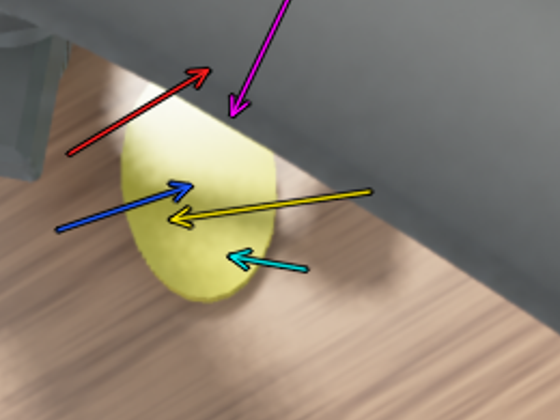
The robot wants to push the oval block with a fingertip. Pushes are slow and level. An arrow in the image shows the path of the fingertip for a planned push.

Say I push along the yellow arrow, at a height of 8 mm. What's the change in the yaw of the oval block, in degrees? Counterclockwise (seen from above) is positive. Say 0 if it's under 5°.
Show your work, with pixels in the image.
The push goes from (369, 191) to (172, 219).
In the image, it goes mostly left.
The center of mass is at (199, 183).
The push's line passes below the center of mass.
Pushing left, below the center of mass, turns it clockwise.
Answer: -35
